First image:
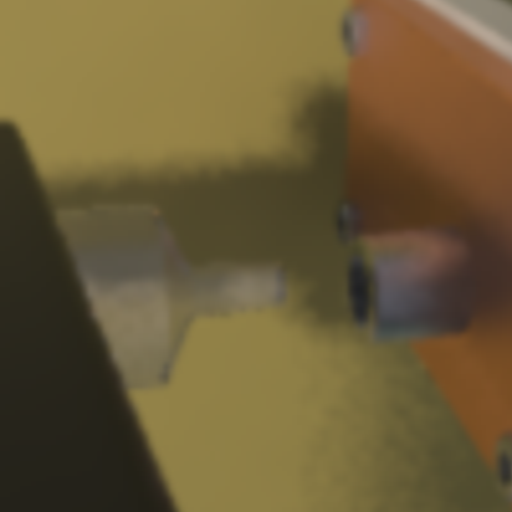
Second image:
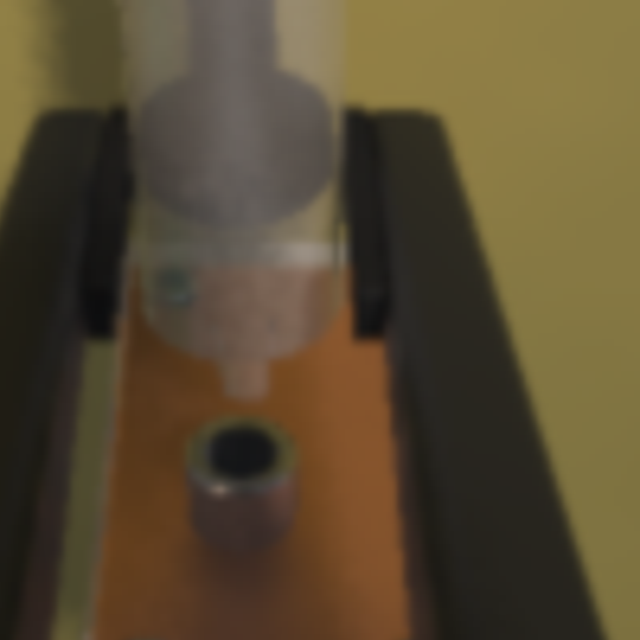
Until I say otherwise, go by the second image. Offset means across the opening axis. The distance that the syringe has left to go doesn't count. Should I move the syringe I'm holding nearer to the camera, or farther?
I should move it nearer.

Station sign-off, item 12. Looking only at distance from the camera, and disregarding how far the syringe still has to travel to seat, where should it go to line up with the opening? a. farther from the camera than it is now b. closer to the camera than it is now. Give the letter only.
b

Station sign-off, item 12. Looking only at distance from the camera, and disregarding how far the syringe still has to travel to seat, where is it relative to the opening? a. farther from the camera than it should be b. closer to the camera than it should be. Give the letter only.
a
